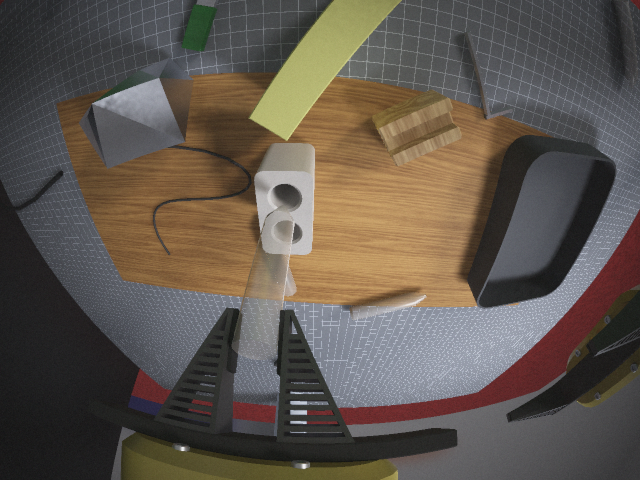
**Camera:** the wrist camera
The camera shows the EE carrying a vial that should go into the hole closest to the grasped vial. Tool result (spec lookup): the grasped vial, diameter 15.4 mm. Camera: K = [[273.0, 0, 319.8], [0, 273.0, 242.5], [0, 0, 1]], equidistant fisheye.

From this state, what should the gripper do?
It's lined up and straight, so guide it straight in.
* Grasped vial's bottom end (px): x=282, y=208
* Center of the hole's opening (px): x=284, y=198
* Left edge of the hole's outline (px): x=270, y=195
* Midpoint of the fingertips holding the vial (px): x=260, y=311
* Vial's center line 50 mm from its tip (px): x=267, y=276
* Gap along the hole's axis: 9.7 mm
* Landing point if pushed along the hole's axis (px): x=284, y=198
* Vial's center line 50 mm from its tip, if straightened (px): x=269, y=276
